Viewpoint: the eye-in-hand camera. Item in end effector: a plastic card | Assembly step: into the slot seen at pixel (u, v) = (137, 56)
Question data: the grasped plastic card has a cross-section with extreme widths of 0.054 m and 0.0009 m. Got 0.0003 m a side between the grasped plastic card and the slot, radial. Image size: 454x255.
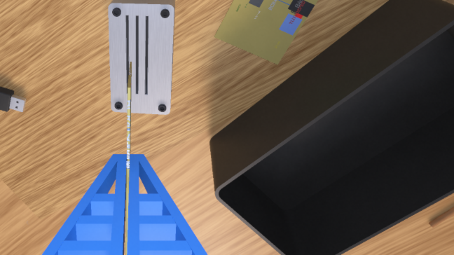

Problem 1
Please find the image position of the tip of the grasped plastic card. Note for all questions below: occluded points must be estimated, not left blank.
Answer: (130, 113)
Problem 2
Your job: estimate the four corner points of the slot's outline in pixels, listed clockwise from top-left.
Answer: (135, 17), (138, 17), (138, 92), (135, 92)
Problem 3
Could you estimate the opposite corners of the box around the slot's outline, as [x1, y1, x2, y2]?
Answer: [135, 17, 138, 92]
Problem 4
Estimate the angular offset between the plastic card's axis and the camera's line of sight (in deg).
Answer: 12.7°
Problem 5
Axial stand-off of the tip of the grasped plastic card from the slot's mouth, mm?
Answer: 59.9 mm
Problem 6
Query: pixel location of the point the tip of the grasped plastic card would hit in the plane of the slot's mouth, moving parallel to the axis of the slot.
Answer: (141, 67)
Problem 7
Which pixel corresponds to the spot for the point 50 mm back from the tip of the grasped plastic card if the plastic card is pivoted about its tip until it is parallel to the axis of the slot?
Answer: (114, 175)
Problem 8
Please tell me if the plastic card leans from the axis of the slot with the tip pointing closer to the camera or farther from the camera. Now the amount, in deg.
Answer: Farther, 18.4°
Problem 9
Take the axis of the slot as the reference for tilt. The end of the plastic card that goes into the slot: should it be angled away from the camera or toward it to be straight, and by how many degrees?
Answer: Toward the camera, 18.4°
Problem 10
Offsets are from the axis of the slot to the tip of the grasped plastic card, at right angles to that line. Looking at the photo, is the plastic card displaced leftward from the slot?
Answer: No
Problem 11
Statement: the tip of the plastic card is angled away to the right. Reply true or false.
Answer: false
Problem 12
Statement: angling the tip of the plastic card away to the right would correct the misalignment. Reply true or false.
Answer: true
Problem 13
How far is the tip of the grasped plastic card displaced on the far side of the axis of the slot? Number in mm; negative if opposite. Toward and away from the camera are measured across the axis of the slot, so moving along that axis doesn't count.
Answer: +6.9
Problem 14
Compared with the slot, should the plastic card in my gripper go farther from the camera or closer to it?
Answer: It should go closer to the camera.
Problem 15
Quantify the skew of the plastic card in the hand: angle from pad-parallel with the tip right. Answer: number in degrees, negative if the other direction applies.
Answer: -0.5
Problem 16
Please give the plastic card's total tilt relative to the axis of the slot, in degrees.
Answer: 18.5°
